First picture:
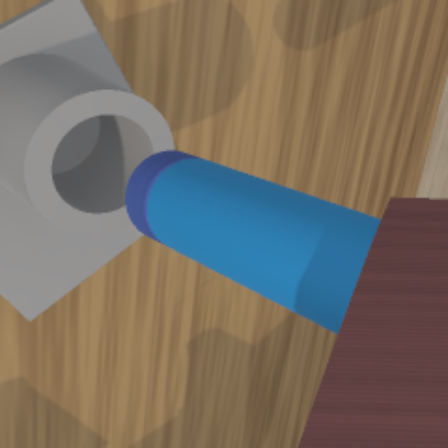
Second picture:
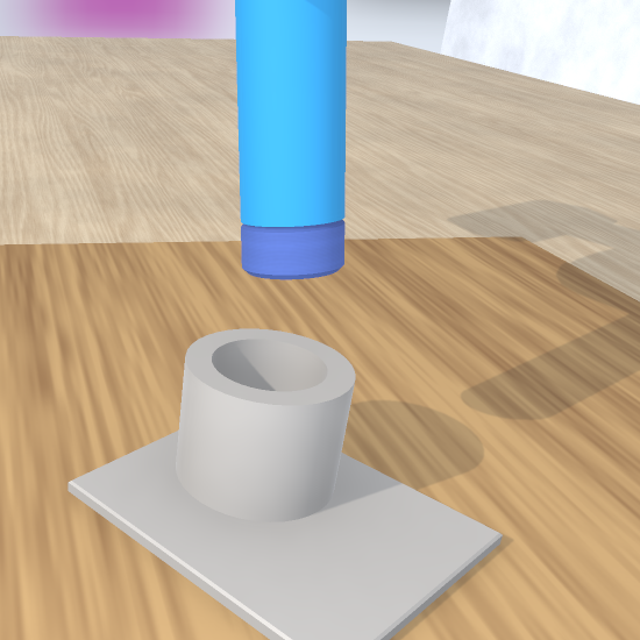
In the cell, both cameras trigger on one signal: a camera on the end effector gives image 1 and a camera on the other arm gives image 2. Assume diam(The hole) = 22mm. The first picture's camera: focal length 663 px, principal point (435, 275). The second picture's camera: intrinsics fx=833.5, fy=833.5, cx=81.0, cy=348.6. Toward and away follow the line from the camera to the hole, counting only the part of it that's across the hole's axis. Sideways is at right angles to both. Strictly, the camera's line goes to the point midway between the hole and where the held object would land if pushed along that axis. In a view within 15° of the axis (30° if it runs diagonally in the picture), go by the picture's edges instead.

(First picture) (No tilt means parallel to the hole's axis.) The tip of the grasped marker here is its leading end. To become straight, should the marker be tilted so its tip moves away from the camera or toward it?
It should be tilted so its tip moves toward the camera.

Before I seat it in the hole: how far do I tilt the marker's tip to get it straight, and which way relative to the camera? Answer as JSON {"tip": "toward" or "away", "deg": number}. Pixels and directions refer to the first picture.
{"tip": "toward", "deg": 10}

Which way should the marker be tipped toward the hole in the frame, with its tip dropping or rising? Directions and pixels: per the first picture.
rising

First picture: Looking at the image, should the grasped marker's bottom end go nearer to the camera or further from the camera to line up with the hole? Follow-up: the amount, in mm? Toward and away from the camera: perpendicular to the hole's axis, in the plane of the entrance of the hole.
Nearer, 1.4 mm

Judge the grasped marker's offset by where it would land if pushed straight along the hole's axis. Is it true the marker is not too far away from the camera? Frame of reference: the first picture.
No

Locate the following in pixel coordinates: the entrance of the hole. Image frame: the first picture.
(105, 165)

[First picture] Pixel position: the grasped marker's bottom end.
(168, 195)

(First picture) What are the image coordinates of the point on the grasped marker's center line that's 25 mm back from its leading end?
(240, 225)

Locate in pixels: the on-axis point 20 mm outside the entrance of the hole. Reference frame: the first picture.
(160, 202)

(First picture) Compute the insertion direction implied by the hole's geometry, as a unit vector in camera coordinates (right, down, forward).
[-0.77, -0.44, 0.46]

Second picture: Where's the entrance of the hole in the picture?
(269, 363)

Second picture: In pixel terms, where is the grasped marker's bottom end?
(292, 270)

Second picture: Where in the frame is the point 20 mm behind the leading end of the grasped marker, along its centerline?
(291, 158)

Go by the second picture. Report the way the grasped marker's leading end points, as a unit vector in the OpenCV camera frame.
[0.08, 0.96, 0.28]

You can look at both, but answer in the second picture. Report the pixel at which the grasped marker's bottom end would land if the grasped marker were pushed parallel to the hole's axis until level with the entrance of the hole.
(279, 361)

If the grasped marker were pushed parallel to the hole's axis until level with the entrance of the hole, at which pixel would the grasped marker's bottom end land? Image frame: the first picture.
(116, 161)
